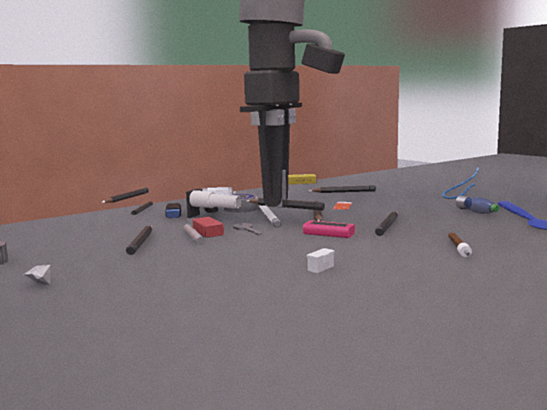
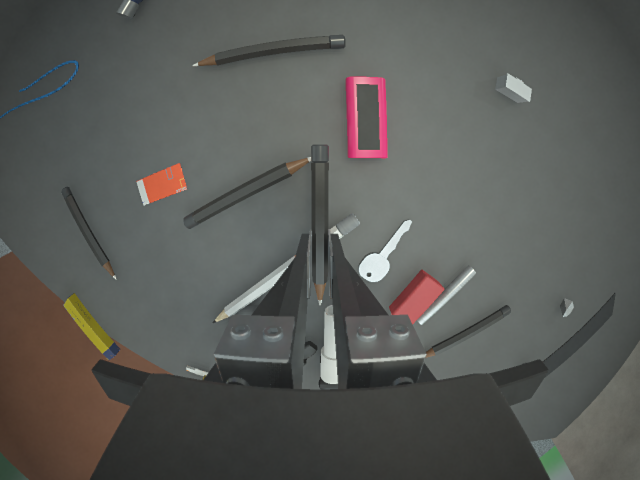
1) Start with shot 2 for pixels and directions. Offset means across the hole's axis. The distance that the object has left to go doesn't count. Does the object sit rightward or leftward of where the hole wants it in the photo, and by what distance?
Leftward, 11.2 mm
